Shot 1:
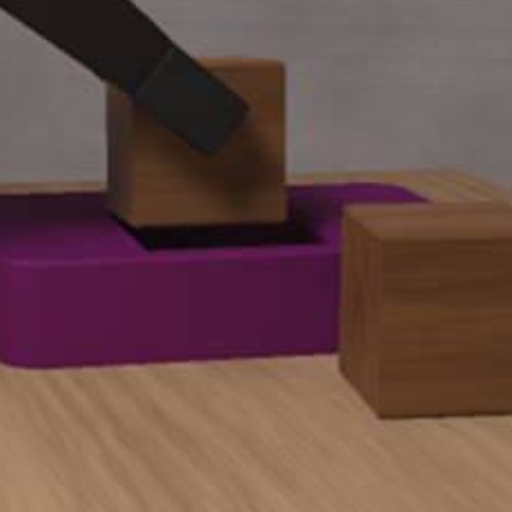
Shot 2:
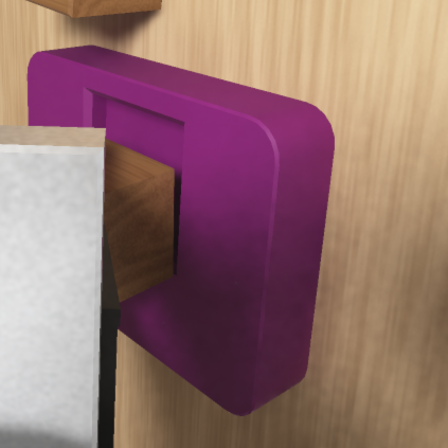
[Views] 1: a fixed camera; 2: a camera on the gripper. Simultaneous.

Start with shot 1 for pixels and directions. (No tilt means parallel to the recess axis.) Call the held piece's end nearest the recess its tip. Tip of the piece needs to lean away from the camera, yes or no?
Yes

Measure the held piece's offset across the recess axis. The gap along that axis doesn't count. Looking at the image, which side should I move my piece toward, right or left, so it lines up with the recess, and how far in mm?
Right, 7.0 mm

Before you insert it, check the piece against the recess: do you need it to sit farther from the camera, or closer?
Closer

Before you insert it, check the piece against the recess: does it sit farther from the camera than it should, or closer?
Farther

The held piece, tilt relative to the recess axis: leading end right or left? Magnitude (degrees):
1° right
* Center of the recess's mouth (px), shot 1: [227, 227]
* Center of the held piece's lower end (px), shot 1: [194, 218]
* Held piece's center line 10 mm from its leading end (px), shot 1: [193, 171]
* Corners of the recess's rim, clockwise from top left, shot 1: [116, 214], [292, 208], [345, 241], [154, 249]
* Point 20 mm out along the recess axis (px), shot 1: [228, 133]
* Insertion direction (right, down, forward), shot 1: [-0.01, 0.97, 0.24]
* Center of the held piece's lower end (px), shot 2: [137, 202]
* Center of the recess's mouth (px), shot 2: [127, 176]
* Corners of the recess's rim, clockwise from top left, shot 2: [87, 94], [178, 127], [171, 266], [86, 216]
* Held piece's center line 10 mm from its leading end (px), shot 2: [109, 213]
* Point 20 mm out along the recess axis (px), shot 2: [69, 192]
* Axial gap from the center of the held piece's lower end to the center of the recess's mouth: 1.1 mm
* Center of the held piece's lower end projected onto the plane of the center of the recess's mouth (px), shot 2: [140, 201]
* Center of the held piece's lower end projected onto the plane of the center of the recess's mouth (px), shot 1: [194, 223]
